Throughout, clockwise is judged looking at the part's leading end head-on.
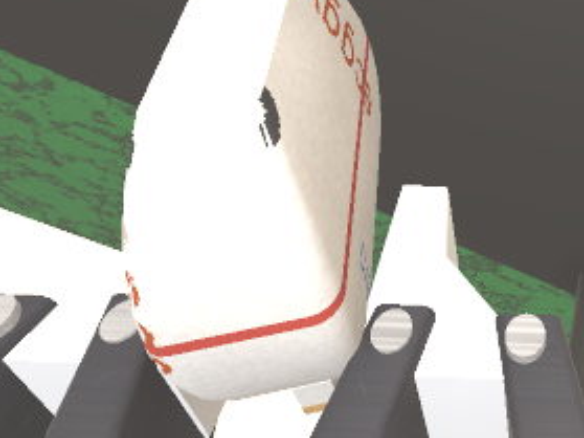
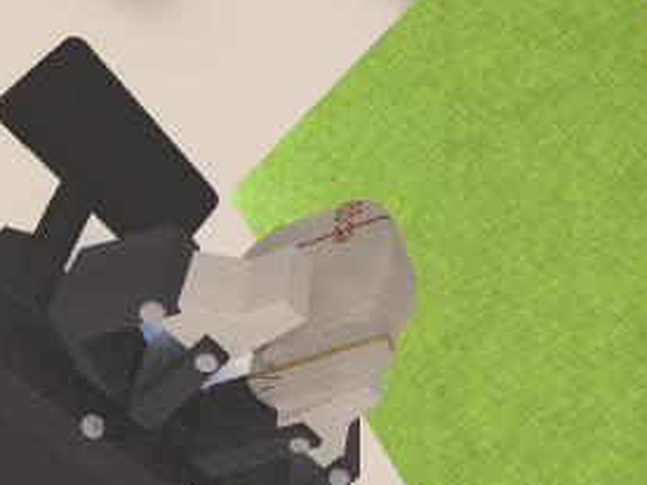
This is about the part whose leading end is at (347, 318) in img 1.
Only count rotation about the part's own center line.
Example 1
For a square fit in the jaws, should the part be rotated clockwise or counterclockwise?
Counterclockwise
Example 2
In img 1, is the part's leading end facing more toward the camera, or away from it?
Away
